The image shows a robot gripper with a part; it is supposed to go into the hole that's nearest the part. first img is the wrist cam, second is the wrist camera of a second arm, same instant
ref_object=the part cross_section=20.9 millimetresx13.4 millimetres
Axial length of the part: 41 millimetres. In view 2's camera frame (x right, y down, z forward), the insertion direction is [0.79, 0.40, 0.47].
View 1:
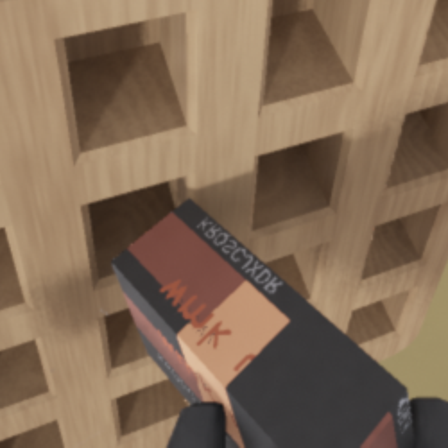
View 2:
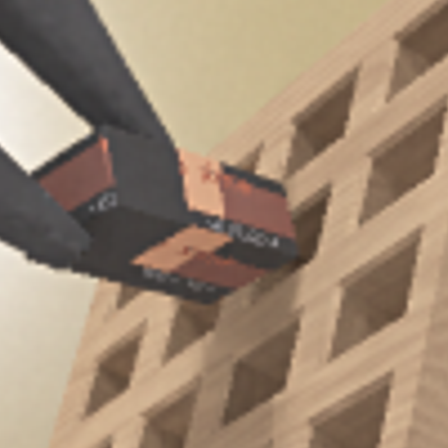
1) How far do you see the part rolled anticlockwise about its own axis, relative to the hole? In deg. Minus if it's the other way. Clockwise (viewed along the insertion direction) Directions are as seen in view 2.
7
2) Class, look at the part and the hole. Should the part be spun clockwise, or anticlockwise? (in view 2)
clockwise
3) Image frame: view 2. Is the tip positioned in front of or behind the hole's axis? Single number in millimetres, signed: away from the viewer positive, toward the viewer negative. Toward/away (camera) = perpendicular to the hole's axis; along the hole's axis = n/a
0.8
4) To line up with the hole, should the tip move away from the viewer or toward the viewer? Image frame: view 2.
toward
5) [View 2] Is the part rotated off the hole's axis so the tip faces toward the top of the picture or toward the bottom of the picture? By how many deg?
up, 9°
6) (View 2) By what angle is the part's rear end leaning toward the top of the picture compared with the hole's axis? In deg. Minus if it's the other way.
-9
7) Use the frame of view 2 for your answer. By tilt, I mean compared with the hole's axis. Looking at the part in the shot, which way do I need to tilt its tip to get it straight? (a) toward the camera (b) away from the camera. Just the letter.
a
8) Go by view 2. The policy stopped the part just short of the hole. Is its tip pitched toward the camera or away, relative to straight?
Its tip is pitched away from the camera.
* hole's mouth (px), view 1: [142, 234]
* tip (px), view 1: [166, 274]
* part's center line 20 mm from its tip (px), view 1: [256, 367]
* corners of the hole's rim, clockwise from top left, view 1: [88, 207], [189, 179], [189, 257], [99, 285]
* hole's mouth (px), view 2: [287, 244]
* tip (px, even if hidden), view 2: [248, 245]
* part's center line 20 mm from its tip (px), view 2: [161, 220]
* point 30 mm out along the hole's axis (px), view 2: [132, 161]
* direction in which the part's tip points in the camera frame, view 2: [0.60, 0.12, 0.79]
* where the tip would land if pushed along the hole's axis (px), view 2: [276, 260]
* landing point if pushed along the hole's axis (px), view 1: [157, 239]
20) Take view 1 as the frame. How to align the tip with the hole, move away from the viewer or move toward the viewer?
toward
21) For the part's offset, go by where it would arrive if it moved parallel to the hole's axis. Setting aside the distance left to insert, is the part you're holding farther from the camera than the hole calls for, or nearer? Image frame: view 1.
Farther
